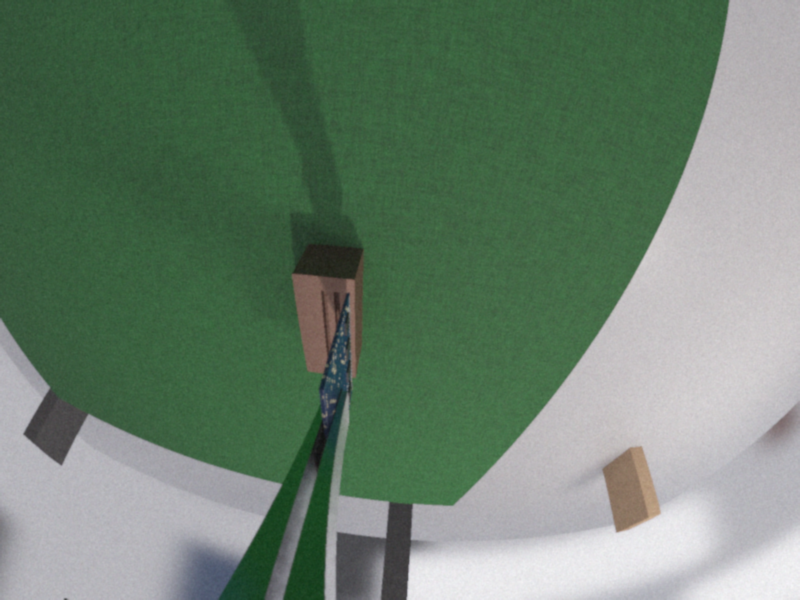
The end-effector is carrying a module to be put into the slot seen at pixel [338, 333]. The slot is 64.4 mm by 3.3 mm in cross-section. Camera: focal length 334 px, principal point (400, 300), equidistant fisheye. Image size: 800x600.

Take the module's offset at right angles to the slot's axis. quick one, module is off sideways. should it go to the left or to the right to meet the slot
to the left
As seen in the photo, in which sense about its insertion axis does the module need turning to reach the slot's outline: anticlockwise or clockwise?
clockwise
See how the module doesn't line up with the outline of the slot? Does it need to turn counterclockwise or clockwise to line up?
clockwise
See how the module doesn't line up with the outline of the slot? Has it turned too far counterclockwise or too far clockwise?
counterclockwise
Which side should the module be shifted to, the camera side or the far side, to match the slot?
The far side, 17.0 mm.
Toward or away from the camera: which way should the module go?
Away from the camera
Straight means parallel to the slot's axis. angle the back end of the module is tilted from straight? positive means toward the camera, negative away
+12°
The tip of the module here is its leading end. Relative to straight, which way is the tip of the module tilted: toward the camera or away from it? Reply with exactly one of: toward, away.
away
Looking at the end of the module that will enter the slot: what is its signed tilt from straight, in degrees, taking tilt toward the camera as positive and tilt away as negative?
-12°
